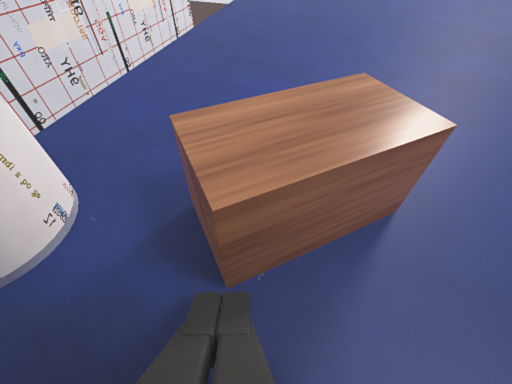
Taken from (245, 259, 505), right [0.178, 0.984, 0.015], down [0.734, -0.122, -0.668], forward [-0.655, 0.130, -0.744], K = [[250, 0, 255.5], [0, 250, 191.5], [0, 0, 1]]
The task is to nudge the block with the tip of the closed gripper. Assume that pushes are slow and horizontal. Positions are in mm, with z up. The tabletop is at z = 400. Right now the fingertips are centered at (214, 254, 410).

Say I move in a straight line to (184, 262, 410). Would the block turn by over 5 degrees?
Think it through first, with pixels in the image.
The push goes from (223, 306) to (235, 233).
In the image, it goes mostly up.
The center of mass is at (301, 171). Projected to the push's height, it's at (296, 195).
The push's line passes left of the center of mass.
Pushing up, left of the center of mass, turns it clockwise.
Answer: Yes

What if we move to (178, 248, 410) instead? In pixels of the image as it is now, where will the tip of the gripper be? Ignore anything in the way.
(202, 226)
